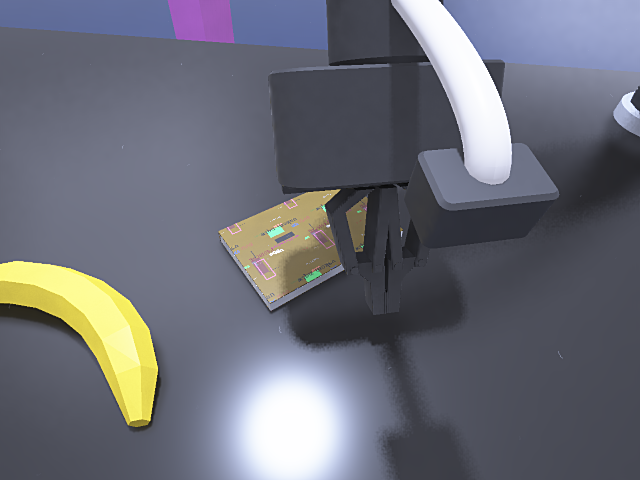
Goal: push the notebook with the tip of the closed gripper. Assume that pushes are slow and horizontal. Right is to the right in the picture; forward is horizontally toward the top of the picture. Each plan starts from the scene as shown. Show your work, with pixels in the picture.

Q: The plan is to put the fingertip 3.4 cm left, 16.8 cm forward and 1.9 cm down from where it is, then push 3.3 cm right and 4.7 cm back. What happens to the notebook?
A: Center of mass: [311, 235]
Path: [326, 168] to [363, 202]
Looking along the push, its line passes 6.2 cm left of the center of mass.
Pushing on the left turns it clockwise.
Answer: It slides, and turns clockwise by about 20° (seen from above).

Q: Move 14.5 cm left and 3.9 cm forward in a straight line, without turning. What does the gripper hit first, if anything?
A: Path of the gripper's tip: [381, 306] to [175, 255]
Height above the table: 2.4 cm to 2.4 cm
Nothing is in the way.
Answer: Nothing

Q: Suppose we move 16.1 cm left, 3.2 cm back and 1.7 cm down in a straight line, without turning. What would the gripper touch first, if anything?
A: Path of the gripper's tip: [381, 306] to [127, 359]
Height above the table: 2.4 cm to 0.8 cm
After 14.0 cm, a finger hits the banana at [154, 356].
Answer: The banana

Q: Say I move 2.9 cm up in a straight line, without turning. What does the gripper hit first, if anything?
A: Path of the gripper's tip: [381, 306] to [389, 280]
Height above the table: 2.4 cm to 5.3 cm
Nothing is in the way.
Answer: Nothing

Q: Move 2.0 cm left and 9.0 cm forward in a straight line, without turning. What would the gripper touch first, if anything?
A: Path of the gripper's tip: [381, 306] to [346, 211]
Height above the table: 2.4 cm to 2.4 cm
Nothing is in the way.
Answer: Nothing

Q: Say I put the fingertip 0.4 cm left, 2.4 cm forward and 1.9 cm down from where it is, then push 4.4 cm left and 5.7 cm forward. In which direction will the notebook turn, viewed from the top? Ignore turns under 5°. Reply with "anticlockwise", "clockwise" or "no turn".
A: Center of mass: [311, 235]
Path: [369, 292] to [310, 234]
The line of the push goes through the center of mass.
That leaves almost no lever to turn it.
Answer: no turn

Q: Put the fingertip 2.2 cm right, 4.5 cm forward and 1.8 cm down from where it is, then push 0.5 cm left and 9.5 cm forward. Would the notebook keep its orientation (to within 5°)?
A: Center of mass: [311, 235]
Path: [401, 269] to [381, 188]
Looking along the push, its line passes 6.7 cm right of the center of mass.
Pushing on the right turns it counterclockwise.
Answer: No.

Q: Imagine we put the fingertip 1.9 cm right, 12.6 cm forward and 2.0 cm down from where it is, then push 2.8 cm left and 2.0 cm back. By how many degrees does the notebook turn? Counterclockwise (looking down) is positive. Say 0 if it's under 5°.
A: Center of mass: [311, 235]
Path: [384, 199] to [355, 214]
The line of the push goes through the center of mass.
That leaves almost no lever to turn it.
Answer: 0
